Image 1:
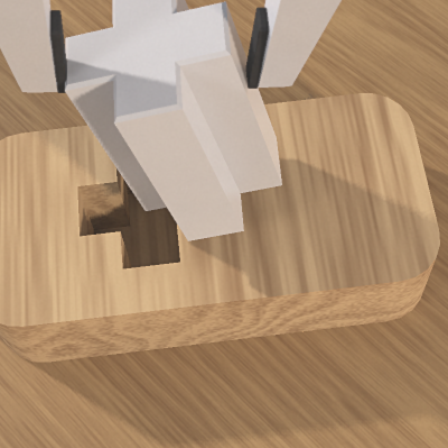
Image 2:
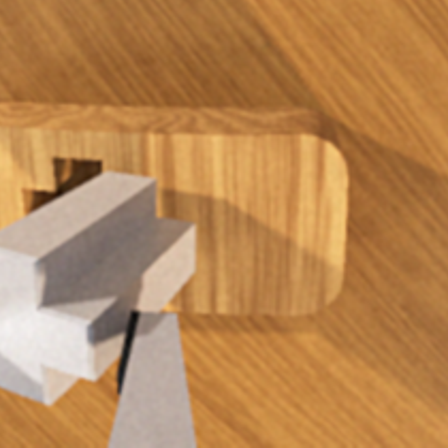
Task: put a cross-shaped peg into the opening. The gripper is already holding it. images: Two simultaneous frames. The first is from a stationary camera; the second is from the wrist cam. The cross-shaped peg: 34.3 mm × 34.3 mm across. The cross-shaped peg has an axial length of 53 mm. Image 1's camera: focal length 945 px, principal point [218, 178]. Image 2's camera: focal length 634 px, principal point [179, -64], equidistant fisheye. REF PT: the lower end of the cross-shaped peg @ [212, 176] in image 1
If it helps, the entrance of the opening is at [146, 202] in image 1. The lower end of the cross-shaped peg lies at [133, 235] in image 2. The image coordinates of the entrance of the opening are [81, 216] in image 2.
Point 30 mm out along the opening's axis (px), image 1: [131, 142]
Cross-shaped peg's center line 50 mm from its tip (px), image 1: [149, 54]
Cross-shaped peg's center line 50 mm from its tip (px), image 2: [21, 321]
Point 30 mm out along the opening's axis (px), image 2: [41, 264]
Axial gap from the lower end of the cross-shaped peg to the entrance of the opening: 0.0097 m
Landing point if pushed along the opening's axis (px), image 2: [142, 220]
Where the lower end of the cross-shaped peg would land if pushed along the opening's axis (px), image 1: [214, 194]
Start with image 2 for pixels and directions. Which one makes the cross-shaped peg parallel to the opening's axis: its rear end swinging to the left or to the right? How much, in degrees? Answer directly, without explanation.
Right, 11°
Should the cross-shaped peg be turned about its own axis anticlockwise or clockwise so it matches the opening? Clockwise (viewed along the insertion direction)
Anticlockwise
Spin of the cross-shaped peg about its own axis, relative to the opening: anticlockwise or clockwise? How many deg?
Clockwise, 2°
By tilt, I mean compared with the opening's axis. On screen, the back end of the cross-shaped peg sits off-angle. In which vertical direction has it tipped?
Up
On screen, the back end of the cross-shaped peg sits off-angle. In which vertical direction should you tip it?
Down
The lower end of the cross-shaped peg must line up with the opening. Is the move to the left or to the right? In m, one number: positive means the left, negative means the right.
0.0174
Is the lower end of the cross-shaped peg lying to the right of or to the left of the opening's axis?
Right
